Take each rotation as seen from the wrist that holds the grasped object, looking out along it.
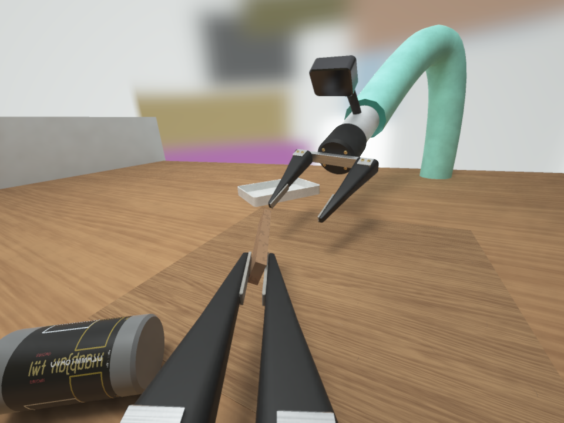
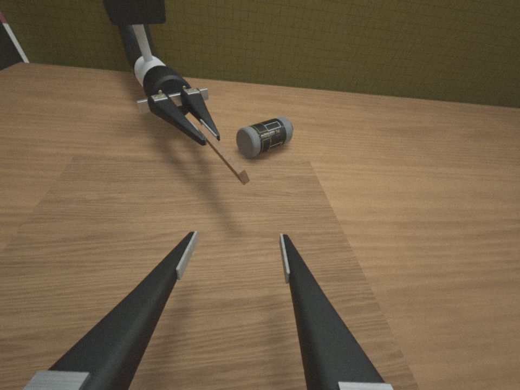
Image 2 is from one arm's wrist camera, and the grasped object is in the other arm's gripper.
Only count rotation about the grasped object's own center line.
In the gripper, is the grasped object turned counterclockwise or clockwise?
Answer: Clockwise
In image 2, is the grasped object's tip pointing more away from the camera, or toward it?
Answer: Toward
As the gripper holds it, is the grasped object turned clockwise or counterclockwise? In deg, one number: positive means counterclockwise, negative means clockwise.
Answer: -20
